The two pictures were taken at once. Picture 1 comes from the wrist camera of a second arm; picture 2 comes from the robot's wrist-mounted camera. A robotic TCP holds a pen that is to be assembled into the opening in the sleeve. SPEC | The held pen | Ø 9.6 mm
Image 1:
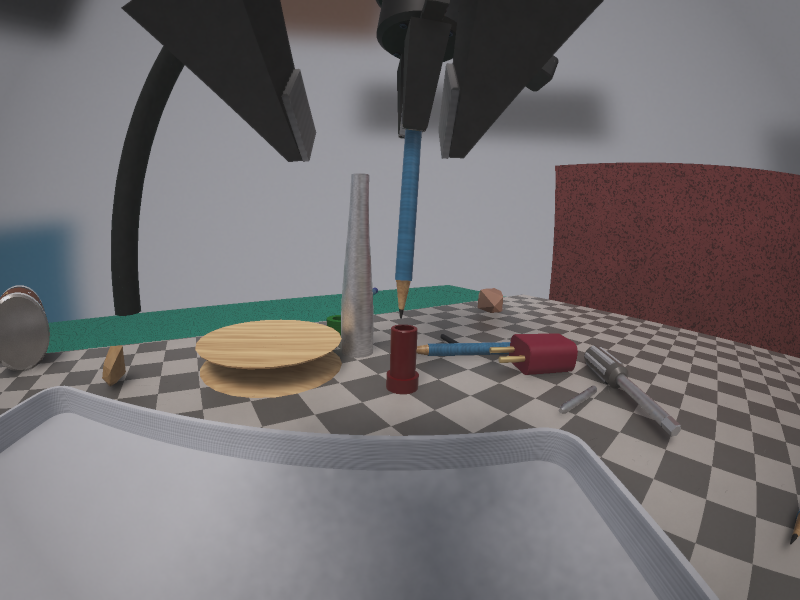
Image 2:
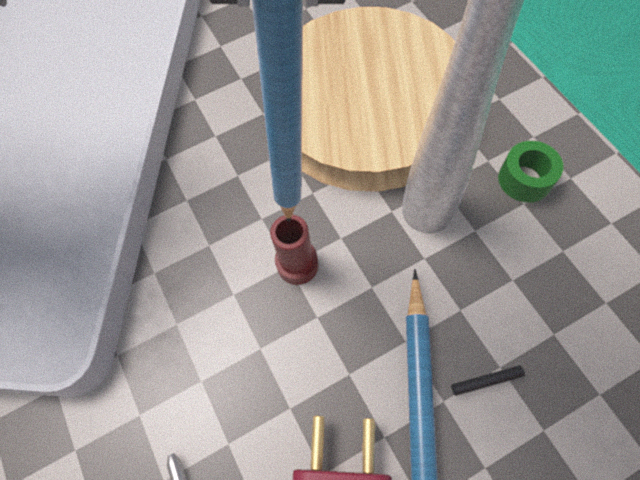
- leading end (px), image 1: (400, 318)
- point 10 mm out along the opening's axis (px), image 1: (404, 310)
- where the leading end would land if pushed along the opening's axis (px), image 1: (400, 327)
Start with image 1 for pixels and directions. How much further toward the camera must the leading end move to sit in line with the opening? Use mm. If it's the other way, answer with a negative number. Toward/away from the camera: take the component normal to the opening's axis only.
0
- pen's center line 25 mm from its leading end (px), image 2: (287, 190)
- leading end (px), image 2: (288, 220)
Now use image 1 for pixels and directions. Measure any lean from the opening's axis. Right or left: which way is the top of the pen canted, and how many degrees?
Right, 2 degrees
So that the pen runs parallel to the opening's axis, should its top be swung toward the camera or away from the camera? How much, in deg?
5° toward
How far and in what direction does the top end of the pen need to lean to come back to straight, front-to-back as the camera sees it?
5° toward the camera
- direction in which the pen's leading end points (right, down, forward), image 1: [-0.07, 0.99, 0.10]
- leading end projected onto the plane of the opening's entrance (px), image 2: (290, 226)
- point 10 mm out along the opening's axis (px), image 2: (286, 219)
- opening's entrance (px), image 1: (404, 327)
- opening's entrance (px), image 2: (289, 231)
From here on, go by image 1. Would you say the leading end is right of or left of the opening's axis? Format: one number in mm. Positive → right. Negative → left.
-2
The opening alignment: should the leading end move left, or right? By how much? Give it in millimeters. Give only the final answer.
2 mm right
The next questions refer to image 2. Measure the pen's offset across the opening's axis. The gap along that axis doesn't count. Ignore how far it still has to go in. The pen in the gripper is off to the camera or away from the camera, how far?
Away from the camera, 2 mm.
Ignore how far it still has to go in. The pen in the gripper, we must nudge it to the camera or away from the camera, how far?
To the camera, 2 mm.
